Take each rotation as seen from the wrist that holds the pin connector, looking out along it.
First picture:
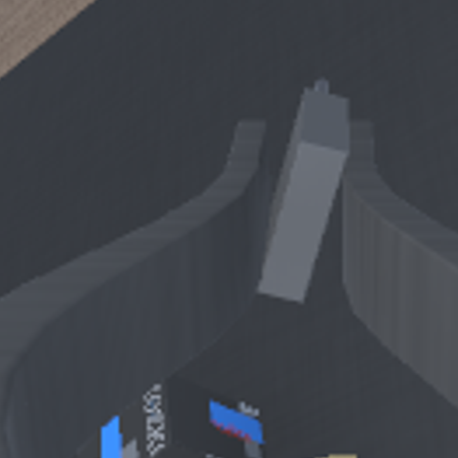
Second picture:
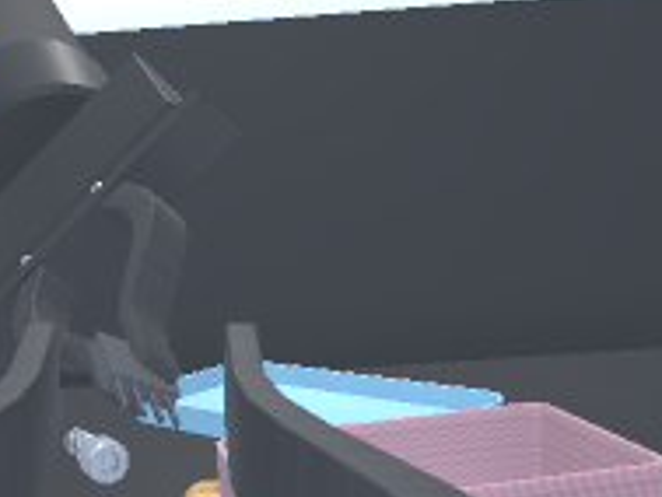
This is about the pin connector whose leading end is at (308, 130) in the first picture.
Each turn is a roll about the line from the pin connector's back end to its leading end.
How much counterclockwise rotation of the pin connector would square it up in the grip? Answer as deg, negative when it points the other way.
15.8
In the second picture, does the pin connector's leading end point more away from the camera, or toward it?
Toward
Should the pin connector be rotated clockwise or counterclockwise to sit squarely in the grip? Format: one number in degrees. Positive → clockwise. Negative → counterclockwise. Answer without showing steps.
-15.8
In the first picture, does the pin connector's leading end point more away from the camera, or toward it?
Away
